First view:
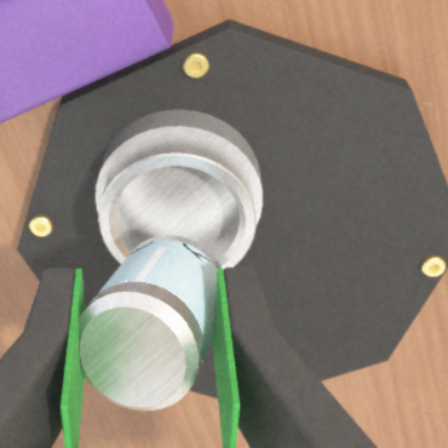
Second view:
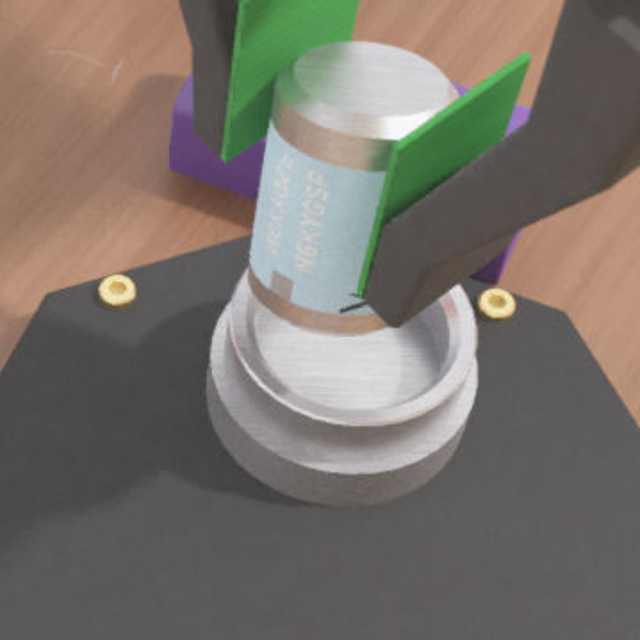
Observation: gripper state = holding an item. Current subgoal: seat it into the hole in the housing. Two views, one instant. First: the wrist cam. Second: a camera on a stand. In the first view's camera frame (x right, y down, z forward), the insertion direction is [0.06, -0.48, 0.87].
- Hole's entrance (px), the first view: [176, 223]
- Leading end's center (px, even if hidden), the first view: [176, 283]
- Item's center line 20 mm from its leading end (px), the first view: [152, 322]
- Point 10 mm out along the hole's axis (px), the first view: [175, 248]
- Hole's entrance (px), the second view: [353, 322]
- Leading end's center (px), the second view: [330, 295]
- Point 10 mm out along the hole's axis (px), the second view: [363, 280]
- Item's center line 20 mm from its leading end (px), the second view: [352, 174]
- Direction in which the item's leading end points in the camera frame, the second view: [-0.07, 0.75, 0.65]
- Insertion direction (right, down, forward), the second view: [-0.02, 0.52, 0.85]
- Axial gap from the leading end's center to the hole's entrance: 13.0 mm
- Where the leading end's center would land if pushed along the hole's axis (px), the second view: [318, 349]
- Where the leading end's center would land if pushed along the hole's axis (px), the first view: [178, 249]

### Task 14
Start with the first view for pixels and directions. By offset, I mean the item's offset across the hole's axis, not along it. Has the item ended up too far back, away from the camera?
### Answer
Yes

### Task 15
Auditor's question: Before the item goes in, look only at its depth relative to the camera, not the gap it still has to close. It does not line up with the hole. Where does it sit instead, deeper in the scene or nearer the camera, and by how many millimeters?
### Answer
Deeper in the scene, 7.5 mm

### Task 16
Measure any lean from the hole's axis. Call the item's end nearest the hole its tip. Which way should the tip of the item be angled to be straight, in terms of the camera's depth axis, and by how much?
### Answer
Toward the camera, 13°

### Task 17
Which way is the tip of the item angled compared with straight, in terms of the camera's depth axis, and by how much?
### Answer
Away from the camera, 13°

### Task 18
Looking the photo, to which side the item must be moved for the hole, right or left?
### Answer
Left

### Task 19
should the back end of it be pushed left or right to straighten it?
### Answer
right
